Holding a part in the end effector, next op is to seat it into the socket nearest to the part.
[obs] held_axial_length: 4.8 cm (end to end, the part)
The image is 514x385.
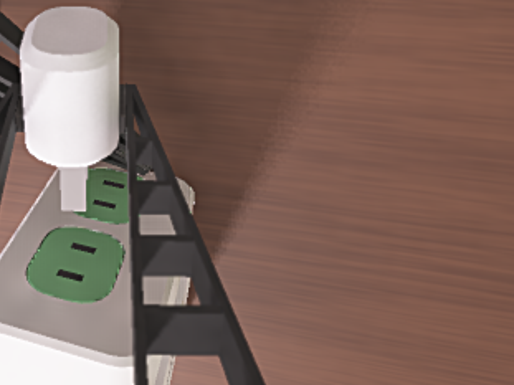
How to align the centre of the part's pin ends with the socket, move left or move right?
Right
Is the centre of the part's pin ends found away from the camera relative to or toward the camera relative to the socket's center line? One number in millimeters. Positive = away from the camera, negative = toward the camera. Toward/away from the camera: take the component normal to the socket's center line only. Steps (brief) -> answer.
Tip at [75, 193], socket at [77, 261]
Gap along the axis ≈ 29.5 mm
Pushed straight in, it lands at [68, 282]
Its miss has a component of 22.2 px toward the camera
Scale that way ≈ 2.4 px/mm
Offset = 22.2 / 2.4 = 9.2 mm
Final answer: -9.2
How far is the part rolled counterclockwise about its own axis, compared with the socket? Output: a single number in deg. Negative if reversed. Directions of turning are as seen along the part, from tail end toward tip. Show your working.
Across its tip, its midline runs from [63, 193] to [87, 193]
Matched to the socket, that would run from [64, 191] to [86, 196]
So it's rolled about 15° counterclockwise
Final answer: +15
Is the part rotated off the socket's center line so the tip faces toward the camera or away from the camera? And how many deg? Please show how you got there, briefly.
If it were straight, the part would be seen about 56° from end-on
It's seen about 50° from end-on
Its tail end leans 56 - 50 = 6° toward the camera, so its tip points away from the camera
Final answer: Away, 6°
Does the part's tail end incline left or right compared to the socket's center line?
Left
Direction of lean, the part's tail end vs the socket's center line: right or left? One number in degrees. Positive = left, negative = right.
+5
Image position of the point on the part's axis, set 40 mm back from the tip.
[71, 60]
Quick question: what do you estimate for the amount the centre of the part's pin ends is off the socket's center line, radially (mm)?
9.4 mm
